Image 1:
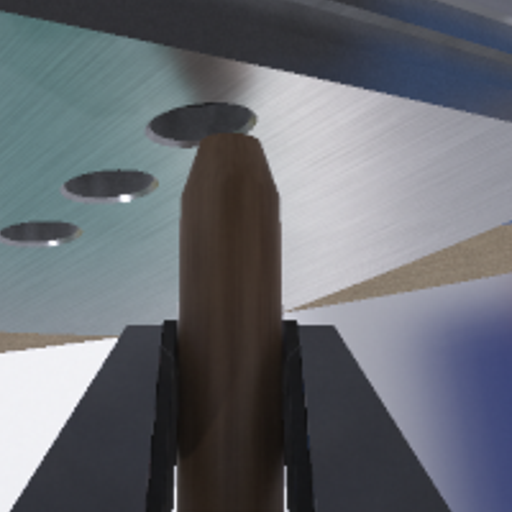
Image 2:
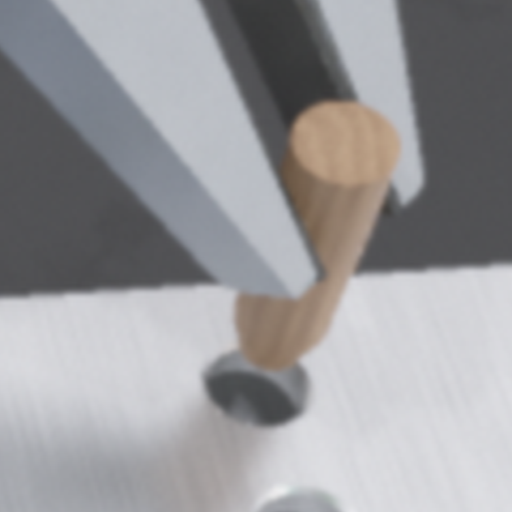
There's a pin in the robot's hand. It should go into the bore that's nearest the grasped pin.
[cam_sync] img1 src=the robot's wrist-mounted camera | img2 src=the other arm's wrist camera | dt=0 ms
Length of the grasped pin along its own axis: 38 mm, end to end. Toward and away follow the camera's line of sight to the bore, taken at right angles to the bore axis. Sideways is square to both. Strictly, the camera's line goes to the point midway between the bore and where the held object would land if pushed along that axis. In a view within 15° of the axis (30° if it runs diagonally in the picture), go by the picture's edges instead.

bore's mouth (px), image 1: (201, 126)
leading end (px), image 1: (230, 144)
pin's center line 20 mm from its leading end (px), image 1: (230, 333)
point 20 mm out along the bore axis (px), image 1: (224, 309)
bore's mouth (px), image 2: (257, 384)
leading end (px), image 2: (269, 346)
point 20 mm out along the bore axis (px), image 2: (309, 270)
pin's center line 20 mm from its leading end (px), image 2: (308, 244)
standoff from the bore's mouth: 3.0 mm
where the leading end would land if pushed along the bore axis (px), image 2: (262, 362)
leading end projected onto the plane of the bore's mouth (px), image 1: (226, 117)
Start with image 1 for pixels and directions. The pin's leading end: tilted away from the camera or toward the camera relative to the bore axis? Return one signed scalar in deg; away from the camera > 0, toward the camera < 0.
-0.2
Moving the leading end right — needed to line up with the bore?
no
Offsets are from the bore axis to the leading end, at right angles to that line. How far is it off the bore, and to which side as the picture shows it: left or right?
2.8 mm to the right
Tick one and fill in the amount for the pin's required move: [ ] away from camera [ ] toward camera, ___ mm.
Away from camera, 1.4 mm
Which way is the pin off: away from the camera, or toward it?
toward
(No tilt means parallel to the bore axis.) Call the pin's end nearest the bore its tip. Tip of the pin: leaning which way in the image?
Right
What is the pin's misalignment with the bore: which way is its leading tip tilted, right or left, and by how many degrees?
Right, 7.1 degrees
